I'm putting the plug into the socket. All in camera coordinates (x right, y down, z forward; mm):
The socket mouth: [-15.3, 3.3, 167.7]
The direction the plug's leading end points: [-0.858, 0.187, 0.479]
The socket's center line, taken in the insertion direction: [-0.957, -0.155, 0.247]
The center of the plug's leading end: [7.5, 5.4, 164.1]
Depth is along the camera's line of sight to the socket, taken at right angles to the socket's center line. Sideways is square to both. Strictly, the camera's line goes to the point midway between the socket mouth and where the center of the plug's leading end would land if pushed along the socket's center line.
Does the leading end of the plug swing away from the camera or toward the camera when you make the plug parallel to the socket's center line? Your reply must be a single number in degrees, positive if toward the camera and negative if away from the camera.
17
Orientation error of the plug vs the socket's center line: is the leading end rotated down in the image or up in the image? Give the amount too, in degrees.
Down, 18°
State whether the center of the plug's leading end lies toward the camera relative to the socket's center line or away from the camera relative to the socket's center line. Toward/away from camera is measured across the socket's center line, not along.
Away
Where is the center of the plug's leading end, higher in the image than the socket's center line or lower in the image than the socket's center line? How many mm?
Higher, 2 mm
